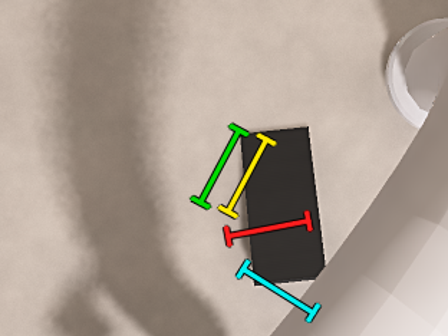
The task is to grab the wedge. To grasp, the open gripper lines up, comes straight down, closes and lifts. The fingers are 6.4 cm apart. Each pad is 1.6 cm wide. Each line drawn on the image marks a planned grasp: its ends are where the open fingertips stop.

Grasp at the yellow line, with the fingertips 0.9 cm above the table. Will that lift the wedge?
No
